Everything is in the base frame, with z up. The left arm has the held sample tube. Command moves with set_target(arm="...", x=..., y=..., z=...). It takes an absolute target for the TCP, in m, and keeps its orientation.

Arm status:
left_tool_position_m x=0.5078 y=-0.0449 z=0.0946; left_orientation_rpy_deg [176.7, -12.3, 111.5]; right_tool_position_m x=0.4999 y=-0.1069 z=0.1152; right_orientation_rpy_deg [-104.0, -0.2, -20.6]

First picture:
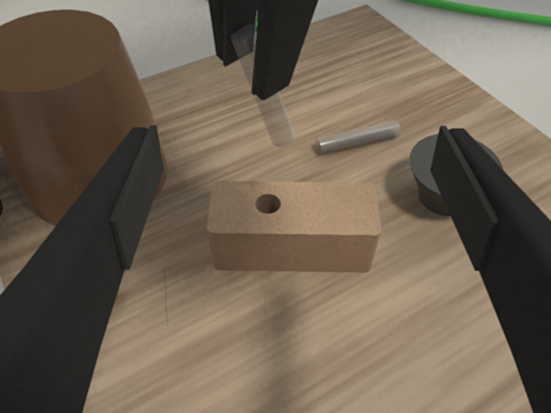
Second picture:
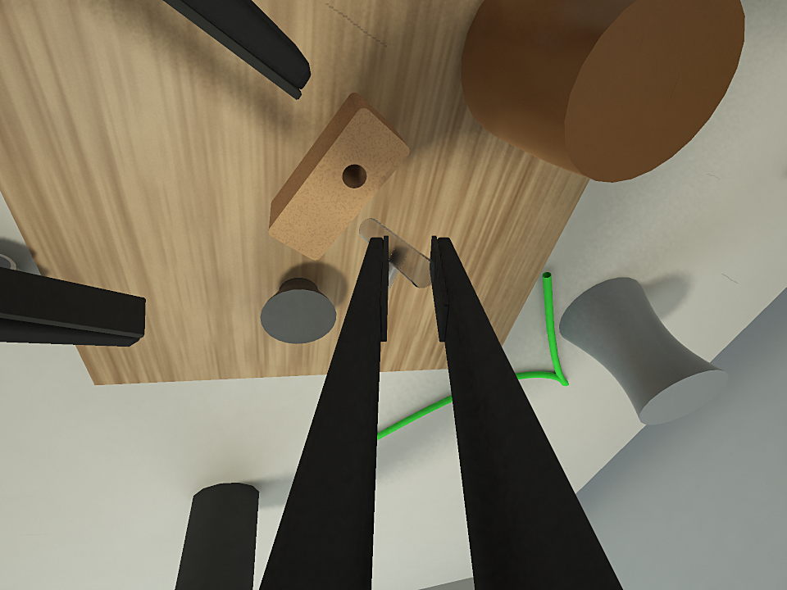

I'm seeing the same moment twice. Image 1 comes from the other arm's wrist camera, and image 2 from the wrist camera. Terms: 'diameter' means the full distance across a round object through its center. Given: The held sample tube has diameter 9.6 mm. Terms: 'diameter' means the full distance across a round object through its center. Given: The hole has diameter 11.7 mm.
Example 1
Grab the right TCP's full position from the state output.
x=0.4999 y=-0.1069 z=0.1152
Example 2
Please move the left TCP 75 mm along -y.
set_target(arm="left", x=0.5078, y=-0.1199, z=0.0946)
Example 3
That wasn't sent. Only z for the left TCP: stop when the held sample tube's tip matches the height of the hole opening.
set_target(arm="left", x=0.5078, y=-0.0449, z=0.0622)
